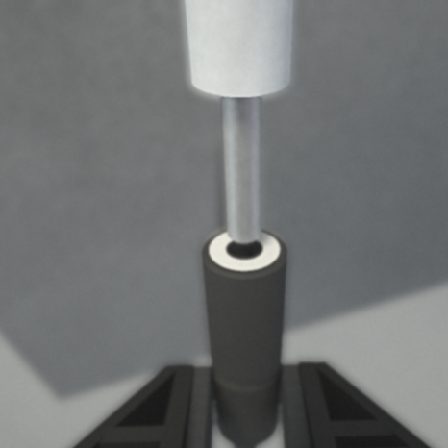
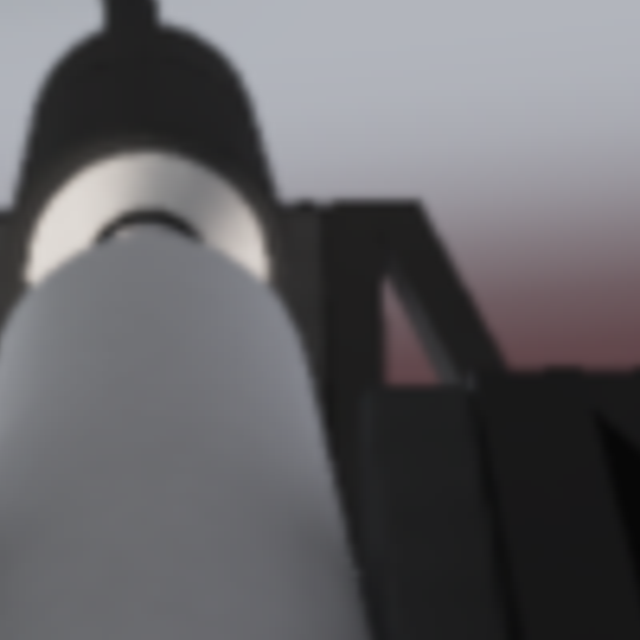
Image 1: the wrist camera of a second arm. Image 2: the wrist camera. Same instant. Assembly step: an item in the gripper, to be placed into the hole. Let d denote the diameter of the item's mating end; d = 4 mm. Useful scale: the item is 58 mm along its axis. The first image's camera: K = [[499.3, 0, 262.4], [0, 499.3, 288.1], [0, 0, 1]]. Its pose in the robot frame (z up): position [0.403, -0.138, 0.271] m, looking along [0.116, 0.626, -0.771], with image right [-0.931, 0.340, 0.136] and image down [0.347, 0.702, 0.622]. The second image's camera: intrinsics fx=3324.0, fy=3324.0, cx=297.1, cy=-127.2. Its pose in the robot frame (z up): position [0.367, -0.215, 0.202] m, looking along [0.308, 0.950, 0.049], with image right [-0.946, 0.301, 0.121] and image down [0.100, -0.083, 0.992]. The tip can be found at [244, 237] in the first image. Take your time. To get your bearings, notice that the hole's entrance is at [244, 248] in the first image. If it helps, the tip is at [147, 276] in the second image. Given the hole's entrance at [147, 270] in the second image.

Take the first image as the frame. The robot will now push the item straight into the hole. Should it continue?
Yes. It's lined up and straight, so guide it straight in.
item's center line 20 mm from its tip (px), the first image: [240, 57]
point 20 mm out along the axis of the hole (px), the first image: [241, 76]
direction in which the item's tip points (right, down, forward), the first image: [-0.01, 0.76, 0.64]
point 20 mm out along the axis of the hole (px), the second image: [151, 393]
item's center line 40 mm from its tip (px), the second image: [152, 595]
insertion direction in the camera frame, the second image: [-0.05, -0.06, 1.00]
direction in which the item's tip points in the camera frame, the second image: [-0.05, -0.07, 1.00]
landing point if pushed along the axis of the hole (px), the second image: [147, 268]
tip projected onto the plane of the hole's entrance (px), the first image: [244, 248]
